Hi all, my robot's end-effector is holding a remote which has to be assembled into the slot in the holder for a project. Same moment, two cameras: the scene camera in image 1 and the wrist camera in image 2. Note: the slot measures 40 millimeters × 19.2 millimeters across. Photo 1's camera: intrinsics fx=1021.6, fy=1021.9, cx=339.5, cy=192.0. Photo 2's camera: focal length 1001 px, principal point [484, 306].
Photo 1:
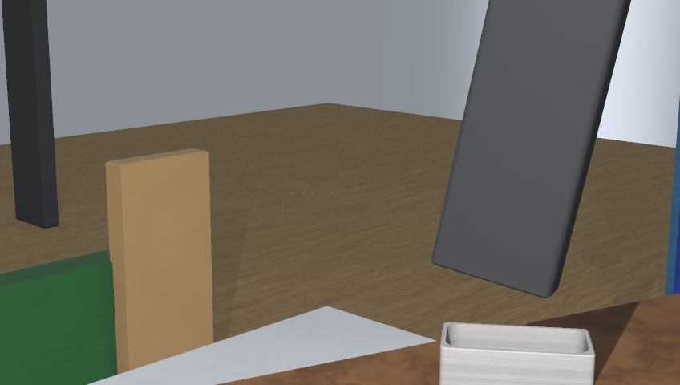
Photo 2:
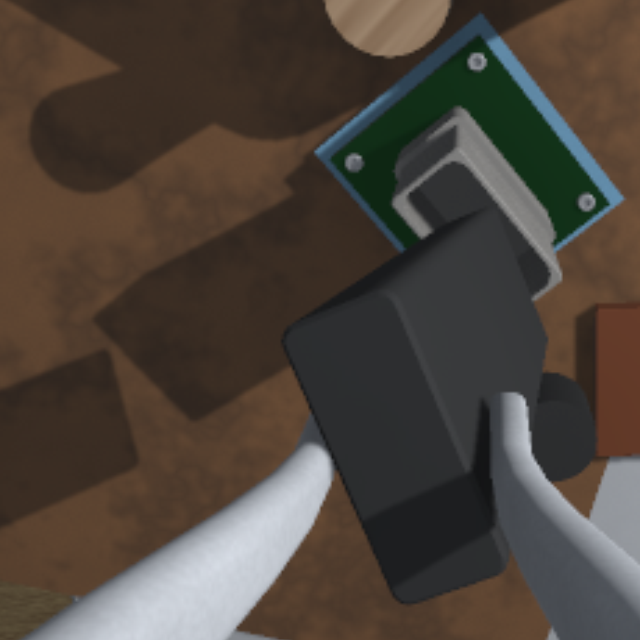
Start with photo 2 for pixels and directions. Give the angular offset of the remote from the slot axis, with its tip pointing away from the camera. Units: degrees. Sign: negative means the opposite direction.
9
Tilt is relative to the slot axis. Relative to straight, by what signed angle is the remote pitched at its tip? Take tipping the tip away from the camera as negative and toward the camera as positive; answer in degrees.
-9°
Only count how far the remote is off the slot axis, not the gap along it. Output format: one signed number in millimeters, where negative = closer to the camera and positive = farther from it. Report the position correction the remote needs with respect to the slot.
-6.5
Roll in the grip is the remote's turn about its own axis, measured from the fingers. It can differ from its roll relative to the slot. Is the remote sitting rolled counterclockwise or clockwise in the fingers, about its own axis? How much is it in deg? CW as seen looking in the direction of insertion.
22° counterclockwise
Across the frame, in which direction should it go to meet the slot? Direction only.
left
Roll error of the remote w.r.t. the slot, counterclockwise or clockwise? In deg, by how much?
16° clockwise
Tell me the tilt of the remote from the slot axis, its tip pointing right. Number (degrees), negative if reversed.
6
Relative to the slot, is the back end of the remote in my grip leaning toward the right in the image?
No
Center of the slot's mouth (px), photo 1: [516, 337]
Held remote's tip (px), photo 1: [494, 276]
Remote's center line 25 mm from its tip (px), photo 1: [513, 192]
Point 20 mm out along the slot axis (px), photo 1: [519, 271]
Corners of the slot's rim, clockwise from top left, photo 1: [447, 323], [584, 330], [590, 353], [445, 346]
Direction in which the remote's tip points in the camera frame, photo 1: [-0.19, 0.96, 0.23]
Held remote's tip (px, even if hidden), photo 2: [493, 285]
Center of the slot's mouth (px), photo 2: [478, 241]
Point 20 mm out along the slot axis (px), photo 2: [479, 262]
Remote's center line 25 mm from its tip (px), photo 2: [483, 303]
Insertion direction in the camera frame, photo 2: [-0.02, -0.31, 0.95]
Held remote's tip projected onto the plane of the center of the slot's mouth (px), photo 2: [491, 265]
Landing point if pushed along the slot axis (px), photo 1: [491, 335]
